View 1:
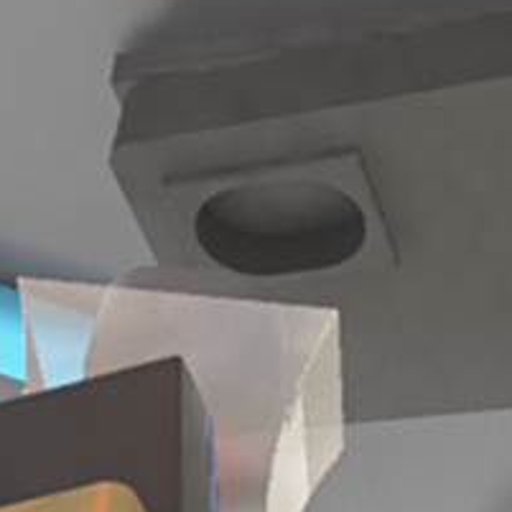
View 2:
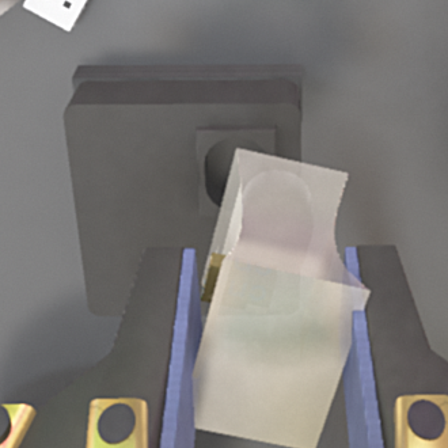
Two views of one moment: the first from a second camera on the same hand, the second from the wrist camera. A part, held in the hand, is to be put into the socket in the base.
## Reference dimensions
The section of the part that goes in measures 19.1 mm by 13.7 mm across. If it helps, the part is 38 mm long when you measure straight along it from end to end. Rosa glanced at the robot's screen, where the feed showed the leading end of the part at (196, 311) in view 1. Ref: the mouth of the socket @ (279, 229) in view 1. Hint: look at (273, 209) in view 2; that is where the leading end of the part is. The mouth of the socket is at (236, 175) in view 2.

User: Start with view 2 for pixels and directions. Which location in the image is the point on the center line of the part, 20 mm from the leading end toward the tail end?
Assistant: (272, 277)
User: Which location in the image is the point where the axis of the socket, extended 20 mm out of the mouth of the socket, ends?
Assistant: (232, 235)
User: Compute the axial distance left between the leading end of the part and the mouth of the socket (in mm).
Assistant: 19
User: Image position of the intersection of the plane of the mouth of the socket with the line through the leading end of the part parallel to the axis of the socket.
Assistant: (272, 156)
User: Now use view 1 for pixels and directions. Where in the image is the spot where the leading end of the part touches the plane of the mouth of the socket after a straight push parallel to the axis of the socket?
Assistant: (216, 184)
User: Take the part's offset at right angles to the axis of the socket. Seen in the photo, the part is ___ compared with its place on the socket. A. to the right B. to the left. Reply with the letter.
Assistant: B
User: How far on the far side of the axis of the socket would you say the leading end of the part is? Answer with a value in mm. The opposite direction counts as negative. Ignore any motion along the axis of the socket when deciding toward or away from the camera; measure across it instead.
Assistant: -6
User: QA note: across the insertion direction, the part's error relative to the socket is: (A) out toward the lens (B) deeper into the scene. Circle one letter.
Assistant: A
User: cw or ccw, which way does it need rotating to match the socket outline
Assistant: ccw
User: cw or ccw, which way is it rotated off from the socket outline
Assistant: cw
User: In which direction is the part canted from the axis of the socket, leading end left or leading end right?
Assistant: Right
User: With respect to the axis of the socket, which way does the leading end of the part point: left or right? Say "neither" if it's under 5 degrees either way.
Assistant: neither
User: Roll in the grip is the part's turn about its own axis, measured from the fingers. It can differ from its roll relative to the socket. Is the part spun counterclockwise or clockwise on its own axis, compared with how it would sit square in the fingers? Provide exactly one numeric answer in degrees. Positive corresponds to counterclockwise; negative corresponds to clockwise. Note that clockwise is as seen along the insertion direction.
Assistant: -14
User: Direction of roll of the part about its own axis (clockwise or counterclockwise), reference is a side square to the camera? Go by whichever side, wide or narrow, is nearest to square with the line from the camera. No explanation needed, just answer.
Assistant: Counterclockwise
